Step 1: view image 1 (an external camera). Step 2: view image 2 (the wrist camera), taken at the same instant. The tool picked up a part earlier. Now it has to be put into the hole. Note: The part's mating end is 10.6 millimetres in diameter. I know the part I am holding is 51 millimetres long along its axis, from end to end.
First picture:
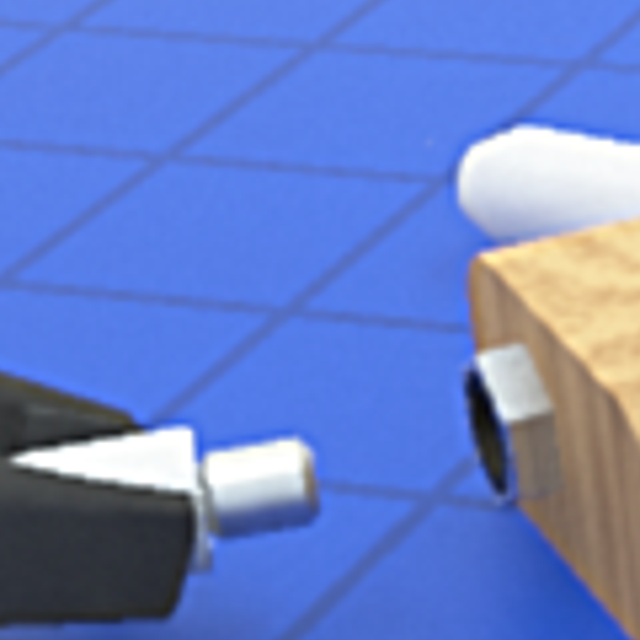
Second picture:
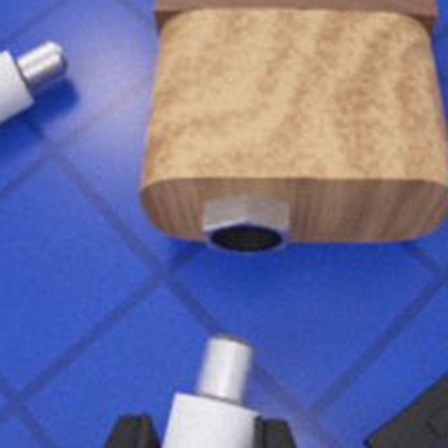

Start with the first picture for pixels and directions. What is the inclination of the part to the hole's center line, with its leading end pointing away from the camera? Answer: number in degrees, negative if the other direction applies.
-11
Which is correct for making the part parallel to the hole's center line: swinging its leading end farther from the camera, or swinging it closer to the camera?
Farther
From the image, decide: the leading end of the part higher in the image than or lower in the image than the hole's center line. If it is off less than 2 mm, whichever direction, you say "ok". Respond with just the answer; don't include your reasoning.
ok
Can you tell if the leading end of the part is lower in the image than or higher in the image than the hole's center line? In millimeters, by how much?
0.5 mm lower
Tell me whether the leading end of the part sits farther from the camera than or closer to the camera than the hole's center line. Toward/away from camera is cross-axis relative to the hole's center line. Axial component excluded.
Farther
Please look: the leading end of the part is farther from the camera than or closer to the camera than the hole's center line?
Farther
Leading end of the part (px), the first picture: [316, 480]
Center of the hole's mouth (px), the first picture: [487, 433]
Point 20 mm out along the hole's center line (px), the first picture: [331, 472]
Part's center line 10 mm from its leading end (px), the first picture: [234, 494]
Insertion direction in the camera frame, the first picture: [0.91, -0.27, 0.31]
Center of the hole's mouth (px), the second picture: [246, 239]
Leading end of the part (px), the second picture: [233, 339]
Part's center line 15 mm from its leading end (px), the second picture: [216, 409]
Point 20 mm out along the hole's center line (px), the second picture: [244, 330]
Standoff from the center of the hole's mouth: 21.6 mm
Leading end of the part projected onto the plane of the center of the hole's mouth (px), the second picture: [236, 242]
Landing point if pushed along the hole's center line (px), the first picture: [483, 438]
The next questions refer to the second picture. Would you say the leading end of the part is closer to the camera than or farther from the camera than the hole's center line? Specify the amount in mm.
1.7 mm farther
